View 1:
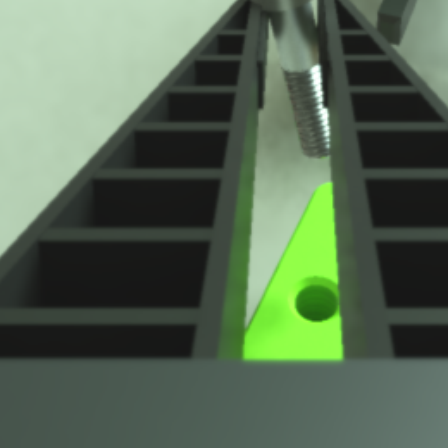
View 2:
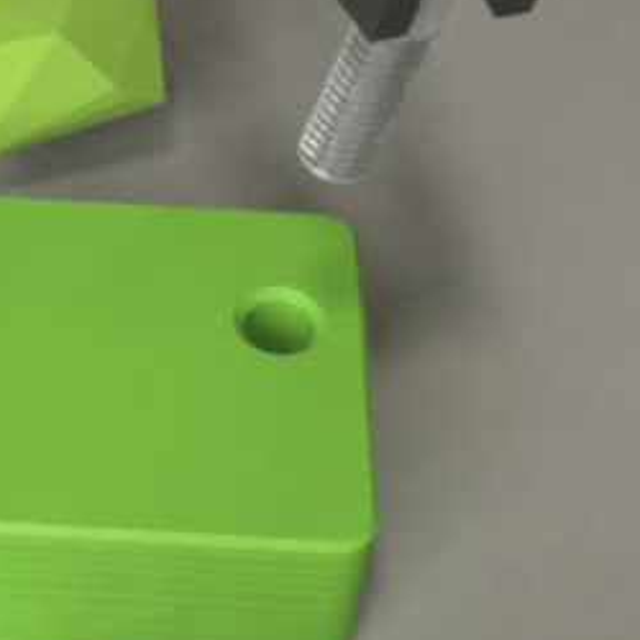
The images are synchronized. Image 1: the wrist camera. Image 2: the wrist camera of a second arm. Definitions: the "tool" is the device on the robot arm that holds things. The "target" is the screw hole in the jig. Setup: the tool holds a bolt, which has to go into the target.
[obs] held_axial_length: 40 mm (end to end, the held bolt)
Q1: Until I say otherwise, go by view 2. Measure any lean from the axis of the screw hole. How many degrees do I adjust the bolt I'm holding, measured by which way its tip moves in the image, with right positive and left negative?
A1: 13°
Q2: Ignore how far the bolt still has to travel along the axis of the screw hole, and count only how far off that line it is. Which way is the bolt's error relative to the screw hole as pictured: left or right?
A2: Right
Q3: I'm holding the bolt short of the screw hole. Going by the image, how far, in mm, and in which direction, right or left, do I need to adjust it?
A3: 3 mm, left
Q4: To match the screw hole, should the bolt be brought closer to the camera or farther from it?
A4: Farther
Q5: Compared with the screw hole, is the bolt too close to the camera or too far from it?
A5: Too close
